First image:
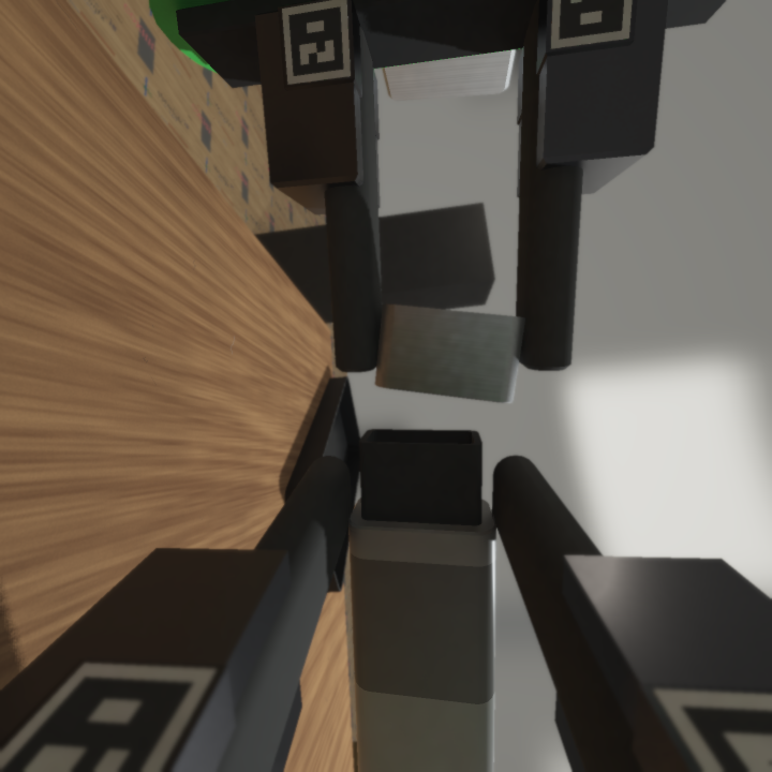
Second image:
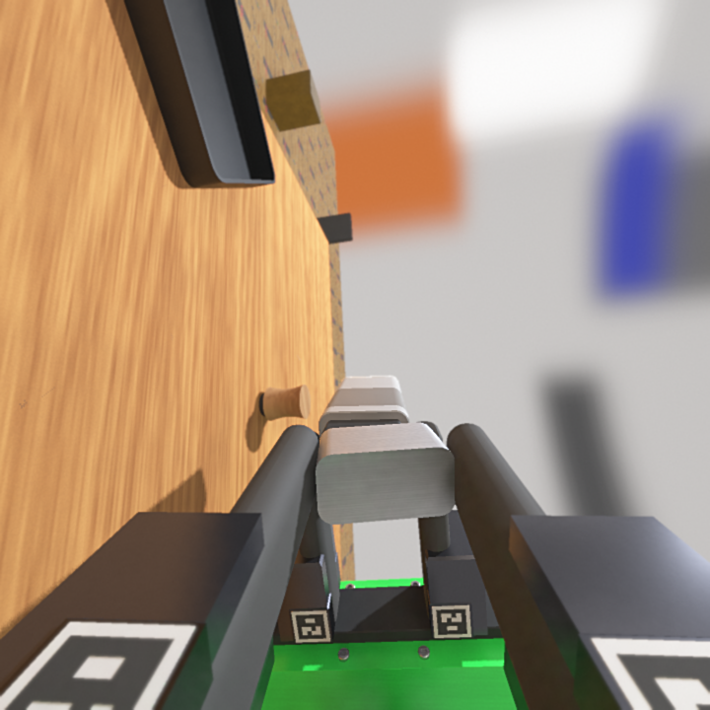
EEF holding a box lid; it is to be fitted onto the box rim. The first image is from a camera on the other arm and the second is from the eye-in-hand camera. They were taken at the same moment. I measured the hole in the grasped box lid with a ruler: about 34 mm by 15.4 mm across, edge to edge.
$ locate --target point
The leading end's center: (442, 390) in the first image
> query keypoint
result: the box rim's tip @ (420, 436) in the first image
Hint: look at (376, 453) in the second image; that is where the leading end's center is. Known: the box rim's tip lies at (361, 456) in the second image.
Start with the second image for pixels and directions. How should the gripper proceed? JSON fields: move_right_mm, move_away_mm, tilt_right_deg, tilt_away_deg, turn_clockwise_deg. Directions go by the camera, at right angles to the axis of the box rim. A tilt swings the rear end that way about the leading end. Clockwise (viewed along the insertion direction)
{"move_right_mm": -5.5, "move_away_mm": 6.7, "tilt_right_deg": -7, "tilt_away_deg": 1, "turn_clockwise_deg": 0}
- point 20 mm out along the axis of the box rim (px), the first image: (419, 366)
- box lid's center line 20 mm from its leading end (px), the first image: (450, 322)
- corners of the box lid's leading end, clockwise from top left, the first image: (371, 386), (382, 378), (503, 393), (516, 405)
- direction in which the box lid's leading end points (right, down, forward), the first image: [-0.10, 0.99, 0.13]
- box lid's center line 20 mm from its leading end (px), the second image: (385, 481)
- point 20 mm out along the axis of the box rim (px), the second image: (358, 481)
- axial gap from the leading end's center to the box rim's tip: 12.2 mm
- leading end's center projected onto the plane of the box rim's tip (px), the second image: (377, 440)
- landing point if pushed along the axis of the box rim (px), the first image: (442, 430)

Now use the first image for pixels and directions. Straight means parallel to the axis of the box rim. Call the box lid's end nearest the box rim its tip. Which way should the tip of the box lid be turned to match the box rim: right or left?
Right
